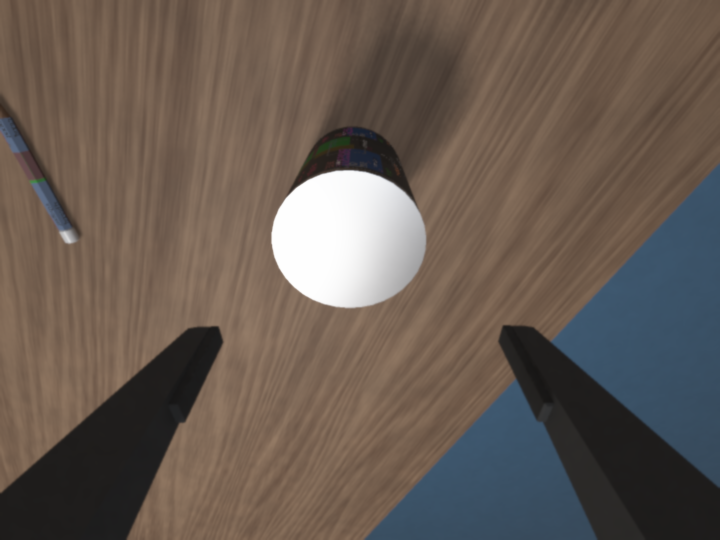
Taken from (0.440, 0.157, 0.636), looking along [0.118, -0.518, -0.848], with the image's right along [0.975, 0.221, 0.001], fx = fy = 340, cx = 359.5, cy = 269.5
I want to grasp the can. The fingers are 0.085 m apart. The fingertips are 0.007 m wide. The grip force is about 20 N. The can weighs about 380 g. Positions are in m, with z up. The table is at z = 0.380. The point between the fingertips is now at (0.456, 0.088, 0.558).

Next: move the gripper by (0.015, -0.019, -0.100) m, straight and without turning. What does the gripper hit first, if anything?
The can

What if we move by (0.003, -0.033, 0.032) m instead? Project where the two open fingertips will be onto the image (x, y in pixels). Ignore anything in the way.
(193, 500) and (499, 499)

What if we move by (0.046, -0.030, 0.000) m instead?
(348, 413) and (579, 412)
